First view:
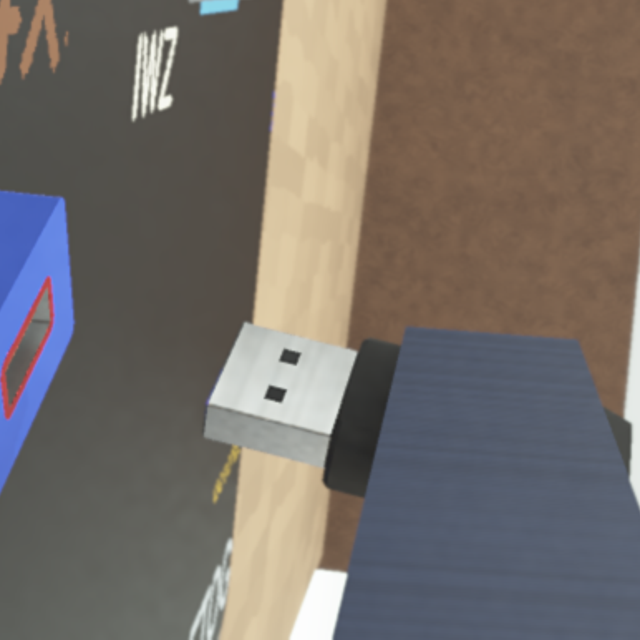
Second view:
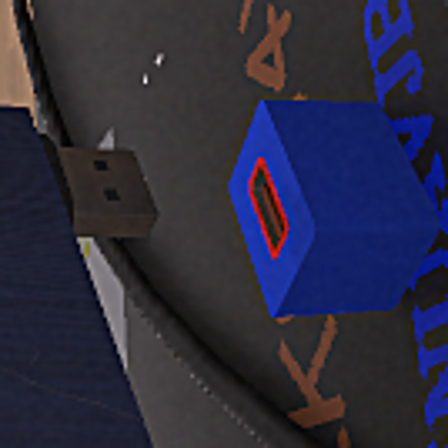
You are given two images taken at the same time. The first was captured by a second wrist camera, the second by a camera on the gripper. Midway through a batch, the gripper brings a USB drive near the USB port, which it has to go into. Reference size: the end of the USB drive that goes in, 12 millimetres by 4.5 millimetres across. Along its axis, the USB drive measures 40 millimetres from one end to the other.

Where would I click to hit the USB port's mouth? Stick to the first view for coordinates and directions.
(28, 345)

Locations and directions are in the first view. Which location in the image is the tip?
(222, 377)

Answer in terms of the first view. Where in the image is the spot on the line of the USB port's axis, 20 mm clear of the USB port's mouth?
(238, 368)

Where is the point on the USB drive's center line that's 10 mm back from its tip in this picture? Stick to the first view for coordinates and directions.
(323, 403)

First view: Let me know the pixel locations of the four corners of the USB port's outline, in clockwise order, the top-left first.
(47, 285), (50, 322), (8, 409), (4, 370)

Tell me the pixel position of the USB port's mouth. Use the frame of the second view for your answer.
(268, 207)

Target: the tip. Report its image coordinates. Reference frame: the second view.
(141, 192)

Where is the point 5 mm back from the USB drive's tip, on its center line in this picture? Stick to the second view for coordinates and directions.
(106, 192)

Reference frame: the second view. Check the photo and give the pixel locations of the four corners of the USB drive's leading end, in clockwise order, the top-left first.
(134, 148), (160, 214), (148, 238), (123, 172)

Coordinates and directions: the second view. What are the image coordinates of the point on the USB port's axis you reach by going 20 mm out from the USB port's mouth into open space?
(126, 207)

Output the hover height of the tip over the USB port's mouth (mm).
18.3

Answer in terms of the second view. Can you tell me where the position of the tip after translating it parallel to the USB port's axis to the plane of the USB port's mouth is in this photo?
(271, 192)

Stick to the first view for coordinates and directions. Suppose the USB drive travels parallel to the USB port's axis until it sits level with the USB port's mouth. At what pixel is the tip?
(32, 356)

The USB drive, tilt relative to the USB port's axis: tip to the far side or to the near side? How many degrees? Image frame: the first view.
0°

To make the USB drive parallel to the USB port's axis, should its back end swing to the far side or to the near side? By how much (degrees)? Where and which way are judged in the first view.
0°

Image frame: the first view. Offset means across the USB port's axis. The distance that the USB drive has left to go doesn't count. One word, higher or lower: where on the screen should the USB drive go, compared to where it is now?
higher

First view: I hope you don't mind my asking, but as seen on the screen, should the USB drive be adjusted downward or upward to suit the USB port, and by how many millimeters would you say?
Upward, 1.0 mm

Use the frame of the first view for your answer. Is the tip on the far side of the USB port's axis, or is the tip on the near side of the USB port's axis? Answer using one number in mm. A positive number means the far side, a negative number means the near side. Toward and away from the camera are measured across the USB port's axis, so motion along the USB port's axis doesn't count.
1.9

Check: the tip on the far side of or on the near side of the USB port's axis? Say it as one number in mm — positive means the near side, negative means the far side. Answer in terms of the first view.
-1.9
